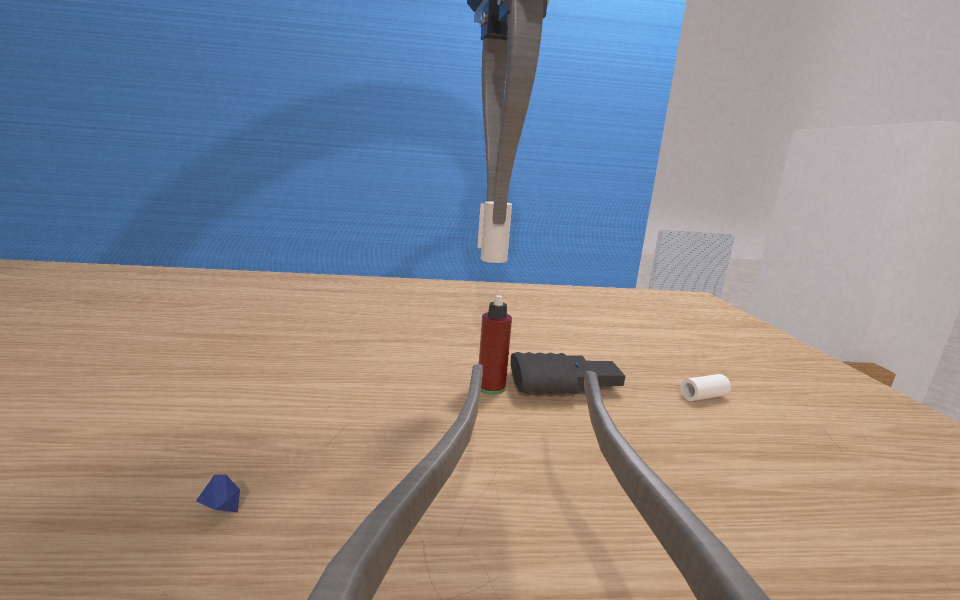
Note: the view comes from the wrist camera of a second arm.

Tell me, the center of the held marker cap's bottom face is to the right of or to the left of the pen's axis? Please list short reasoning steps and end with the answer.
Leading end at (493, 260), pen at (498, 296)
Gap along the axis ≈ 23.0 mm
Pushed straight on, it lands at (491, 296)
Its miss has a component of 7.9 px left
Scale that way ≈ 1.59 px/mm
Offset = 7.9 / 1.59 = 5.0 mm
So: left
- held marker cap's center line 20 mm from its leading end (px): (496, 227)
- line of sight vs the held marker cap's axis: 78 degrees
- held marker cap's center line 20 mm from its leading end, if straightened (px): (496, 227)
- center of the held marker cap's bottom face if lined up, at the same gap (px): (501, 260)
